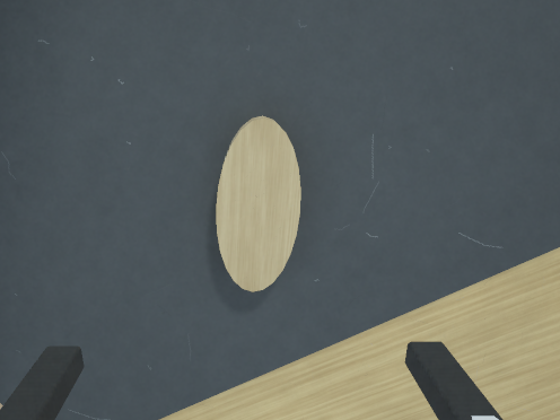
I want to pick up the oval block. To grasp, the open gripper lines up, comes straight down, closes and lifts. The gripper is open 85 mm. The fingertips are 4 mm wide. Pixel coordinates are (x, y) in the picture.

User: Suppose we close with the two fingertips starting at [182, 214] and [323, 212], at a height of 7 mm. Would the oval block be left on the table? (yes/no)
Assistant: no
